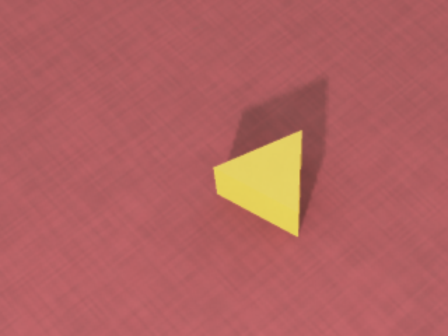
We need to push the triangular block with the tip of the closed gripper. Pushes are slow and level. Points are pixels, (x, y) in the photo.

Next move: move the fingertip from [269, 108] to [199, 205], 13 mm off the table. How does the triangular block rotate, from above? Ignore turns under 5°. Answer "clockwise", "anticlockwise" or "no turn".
anticlockwise
